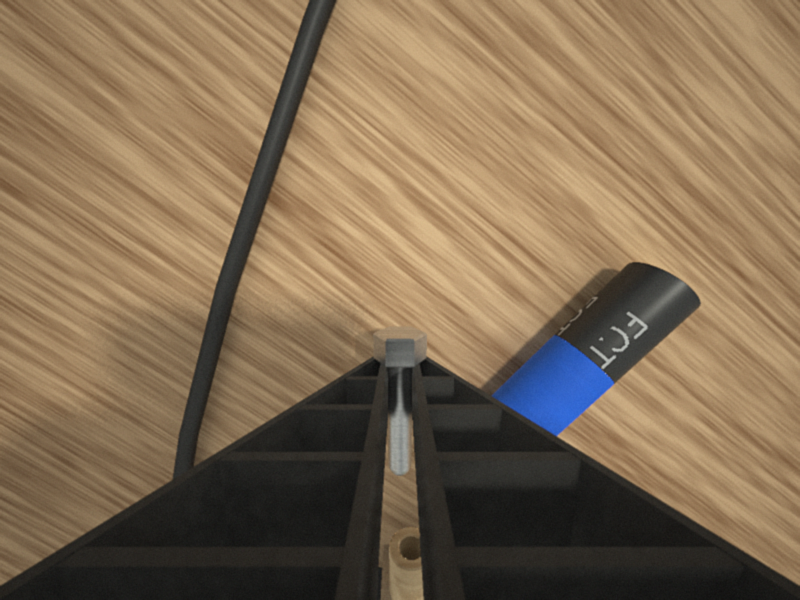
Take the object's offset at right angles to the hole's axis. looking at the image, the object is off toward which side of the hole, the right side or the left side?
the left side

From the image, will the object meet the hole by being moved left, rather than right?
No

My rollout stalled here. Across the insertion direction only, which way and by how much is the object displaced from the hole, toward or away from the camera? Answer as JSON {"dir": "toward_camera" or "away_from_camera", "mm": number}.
{"dir": "toward_camera", "mm": 1.5}

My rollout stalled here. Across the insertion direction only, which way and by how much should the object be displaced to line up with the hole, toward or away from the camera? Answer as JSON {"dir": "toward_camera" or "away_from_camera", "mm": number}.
{"dir": "away_from_camera", "mm": 1.5}

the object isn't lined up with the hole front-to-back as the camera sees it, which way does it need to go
back, away from the camera
